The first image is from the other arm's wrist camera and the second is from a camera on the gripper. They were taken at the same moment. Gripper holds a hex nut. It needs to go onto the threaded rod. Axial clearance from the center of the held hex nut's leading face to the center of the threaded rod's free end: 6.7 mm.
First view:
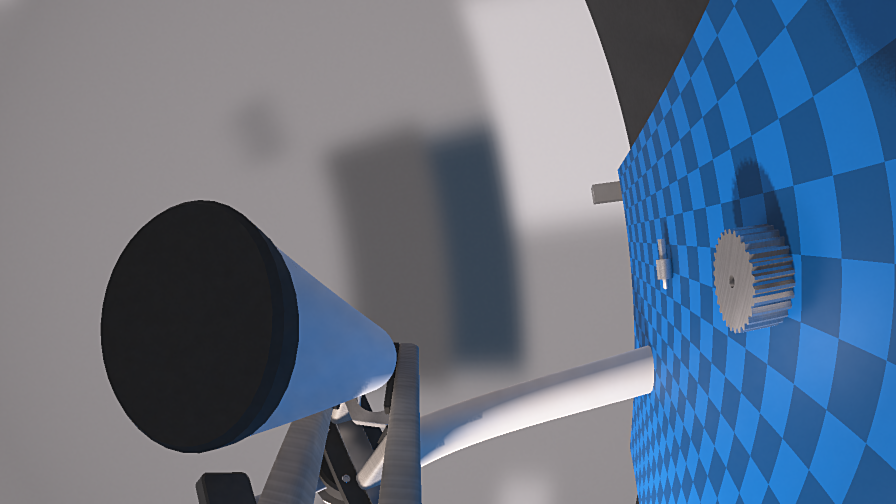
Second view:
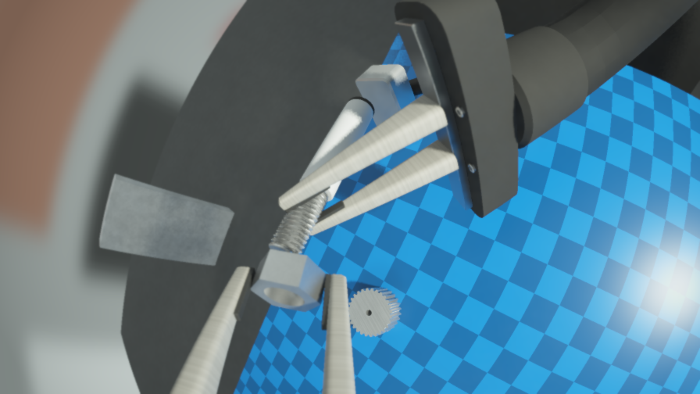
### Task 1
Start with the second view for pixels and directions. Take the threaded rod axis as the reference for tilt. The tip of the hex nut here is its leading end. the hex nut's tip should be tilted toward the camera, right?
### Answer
yes

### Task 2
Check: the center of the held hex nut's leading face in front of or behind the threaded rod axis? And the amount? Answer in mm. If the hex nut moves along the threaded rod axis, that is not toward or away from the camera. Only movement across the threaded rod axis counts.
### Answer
11.8 mm in front

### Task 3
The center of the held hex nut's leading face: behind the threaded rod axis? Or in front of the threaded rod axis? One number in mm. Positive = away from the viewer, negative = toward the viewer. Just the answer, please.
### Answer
-11.8

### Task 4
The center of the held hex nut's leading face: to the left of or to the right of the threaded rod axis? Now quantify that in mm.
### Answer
6.8 mm right
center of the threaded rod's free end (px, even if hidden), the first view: (381, 359)
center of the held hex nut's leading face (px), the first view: (374, 391)
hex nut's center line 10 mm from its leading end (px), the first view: (376, 396)
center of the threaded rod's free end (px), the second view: (282, 253)
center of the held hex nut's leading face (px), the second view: (292, 268)
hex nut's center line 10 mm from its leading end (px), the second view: (286, 289)
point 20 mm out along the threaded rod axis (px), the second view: (263, 291)
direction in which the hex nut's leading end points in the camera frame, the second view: [0.15, -0.70, 0.70]
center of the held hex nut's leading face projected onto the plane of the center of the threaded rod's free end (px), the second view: (299, 254)
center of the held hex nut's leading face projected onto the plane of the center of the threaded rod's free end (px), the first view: (371, 393)
